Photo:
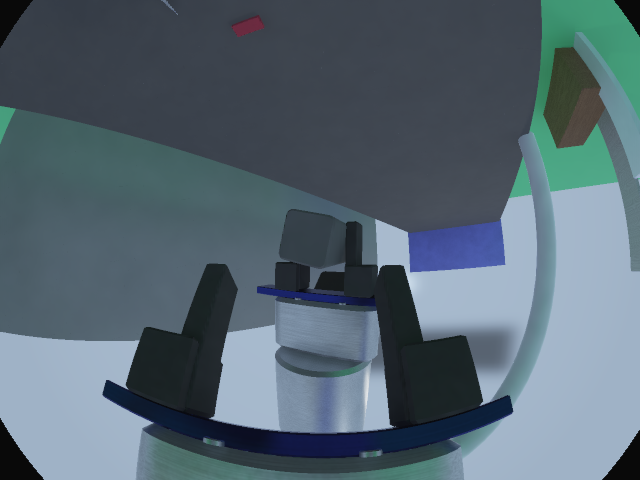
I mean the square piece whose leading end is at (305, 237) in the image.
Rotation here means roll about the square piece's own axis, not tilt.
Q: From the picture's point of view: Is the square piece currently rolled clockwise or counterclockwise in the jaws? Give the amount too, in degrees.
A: 12° clockwise
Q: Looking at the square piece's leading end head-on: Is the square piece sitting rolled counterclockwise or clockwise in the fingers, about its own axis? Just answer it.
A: clockwise
